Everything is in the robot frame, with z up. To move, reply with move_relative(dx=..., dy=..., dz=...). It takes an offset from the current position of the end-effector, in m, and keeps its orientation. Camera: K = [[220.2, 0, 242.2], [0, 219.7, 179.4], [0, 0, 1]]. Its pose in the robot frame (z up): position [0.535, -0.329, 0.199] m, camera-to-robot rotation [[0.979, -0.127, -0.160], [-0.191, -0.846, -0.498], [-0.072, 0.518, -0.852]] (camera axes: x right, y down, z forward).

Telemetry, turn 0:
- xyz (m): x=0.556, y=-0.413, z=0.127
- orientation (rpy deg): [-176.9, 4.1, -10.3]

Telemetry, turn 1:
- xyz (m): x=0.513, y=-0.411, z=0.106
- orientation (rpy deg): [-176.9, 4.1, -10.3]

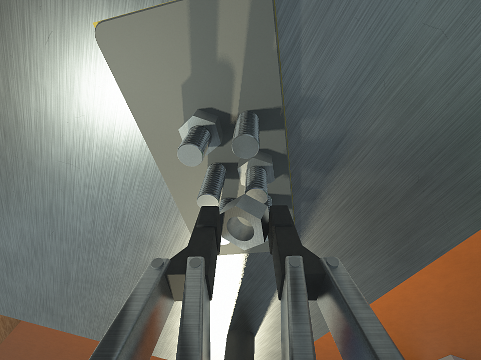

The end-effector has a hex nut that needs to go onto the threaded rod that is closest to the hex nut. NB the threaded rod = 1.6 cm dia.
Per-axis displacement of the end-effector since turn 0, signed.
x=-0.043, y=0.002, z=-0.021
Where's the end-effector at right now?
x=0.513, y=-0.411, z=0.106
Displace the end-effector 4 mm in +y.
move_relative(dx=0.000, dy=0.004, dz=0.000)
